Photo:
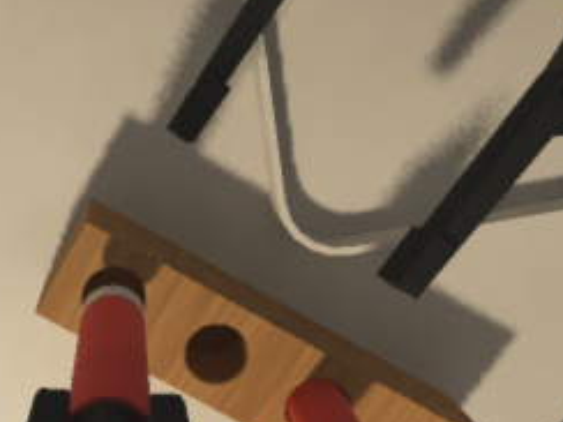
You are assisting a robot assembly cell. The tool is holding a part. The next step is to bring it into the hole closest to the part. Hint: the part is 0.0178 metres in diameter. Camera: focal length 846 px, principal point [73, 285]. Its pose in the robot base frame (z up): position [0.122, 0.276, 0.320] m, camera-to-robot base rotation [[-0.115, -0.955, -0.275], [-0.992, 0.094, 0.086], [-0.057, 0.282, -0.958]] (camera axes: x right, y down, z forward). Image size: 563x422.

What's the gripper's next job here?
It's lined up and straight, so slide it straight in.
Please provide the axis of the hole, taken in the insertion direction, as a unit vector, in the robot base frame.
[0.00, 0.00, -1.00]
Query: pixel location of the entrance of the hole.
[114, 297]
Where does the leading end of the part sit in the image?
[112, 314]
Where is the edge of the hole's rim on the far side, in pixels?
[113, 327]
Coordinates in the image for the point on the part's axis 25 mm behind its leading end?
[111, 344]
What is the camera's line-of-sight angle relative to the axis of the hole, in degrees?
17
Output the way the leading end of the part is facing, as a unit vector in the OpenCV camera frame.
[0.06, -0.28, 0.96]
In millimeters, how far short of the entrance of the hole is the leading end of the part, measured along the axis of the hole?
15.6 mm
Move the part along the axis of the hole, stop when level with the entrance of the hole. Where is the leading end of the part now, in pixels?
[113, 297]
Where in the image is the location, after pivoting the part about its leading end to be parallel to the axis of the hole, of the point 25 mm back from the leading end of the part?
[111, 344]
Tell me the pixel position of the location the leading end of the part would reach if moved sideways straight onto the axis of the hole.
[113, 314]
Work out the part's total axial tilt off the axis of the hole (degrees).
0
